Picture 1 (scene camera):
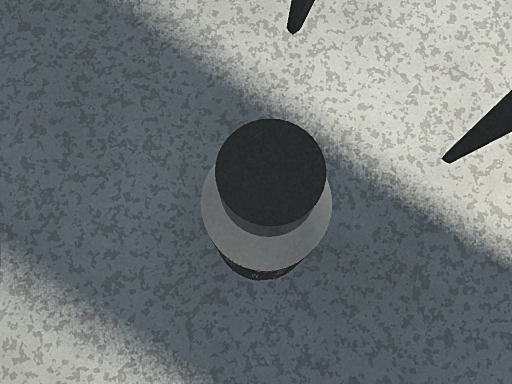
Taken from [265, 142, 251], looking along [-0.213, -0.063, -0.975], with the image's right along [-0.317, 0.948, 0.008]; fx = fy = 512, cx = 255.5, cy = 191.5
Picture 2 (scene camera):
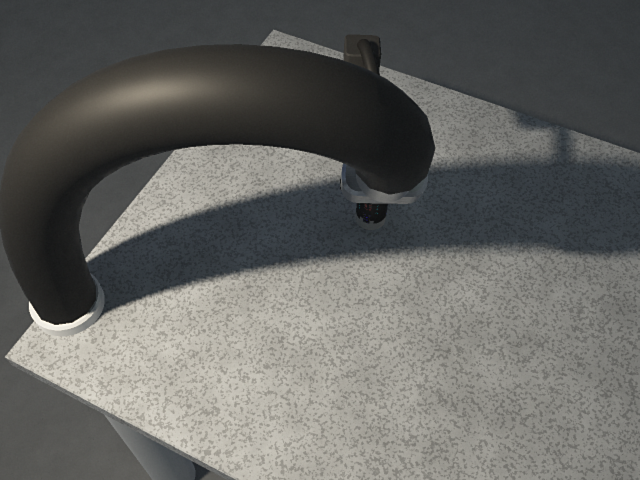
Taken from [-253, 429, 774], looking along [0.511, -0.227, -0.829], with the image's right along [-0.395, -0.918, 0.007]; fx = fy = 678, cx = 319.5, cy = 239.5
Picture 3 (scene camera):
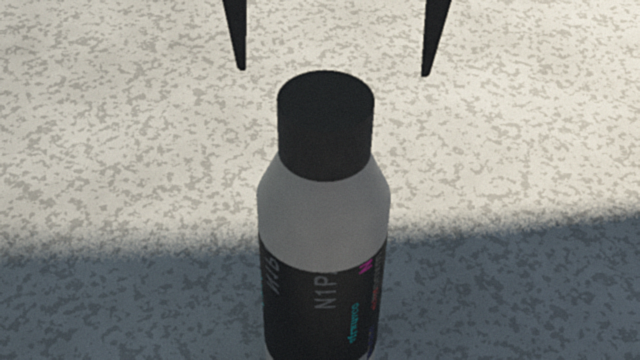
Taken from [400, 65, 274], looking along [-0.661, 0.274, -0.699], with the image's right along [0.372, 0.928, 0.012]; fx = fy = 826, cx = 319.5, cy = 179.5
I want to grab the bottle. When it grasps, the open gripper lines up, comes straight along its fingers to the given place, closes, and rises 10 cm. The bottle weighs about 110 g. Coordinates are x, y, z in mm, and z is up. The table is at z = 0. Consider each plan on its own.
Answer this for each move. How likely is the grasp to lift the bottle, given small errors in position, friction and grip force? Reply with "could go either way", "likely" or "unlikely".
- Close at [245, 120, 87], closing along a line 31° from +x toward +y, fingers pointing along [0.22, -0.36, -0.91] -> likely
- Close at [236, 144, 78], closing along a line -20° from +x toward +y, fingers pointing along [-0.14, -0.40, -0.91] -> could go either way
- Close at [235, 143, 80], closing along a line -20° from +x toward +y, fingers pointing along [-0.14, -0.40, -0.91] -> likely
